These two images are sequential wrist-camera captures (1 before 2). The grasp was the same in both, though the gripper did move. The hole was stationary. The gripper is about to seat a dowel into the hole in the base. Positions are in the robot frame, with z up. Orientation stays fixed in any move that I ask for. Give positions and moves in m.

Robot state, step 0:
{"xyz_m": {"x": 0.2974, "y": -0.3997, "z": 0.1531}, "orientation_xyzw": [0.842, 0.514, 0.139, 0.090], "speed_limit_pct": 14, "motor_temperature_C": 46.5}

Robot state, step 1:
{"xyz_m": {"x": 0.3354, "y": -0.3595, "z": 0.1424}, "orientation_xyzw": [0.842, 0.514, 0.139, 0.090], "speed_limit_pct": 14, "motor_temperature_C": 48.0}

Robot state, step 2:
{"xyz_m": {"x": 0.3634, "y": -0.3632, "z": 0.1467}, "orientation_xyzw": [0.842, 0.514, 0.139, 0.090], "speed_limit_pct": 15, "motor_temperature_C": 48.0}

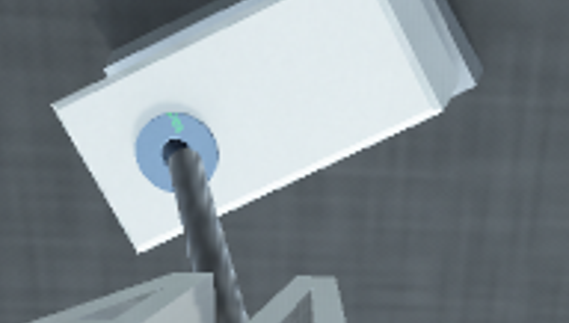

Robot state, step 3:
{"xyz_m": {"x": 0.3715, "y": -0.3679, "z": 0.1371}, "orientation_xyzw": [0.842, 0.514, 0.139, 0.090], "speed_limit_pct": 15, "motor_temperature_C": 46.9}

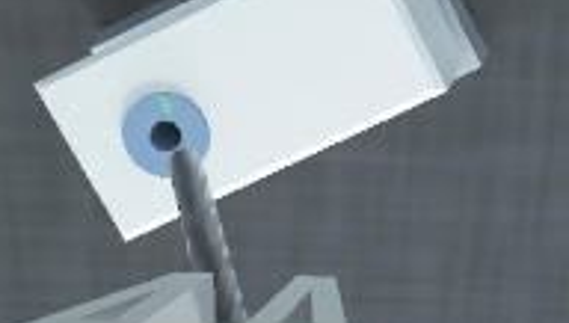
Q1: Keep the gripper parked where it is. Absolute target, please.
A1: {"x": 0.3715, "y": -0.3679, "z": 0.1371}
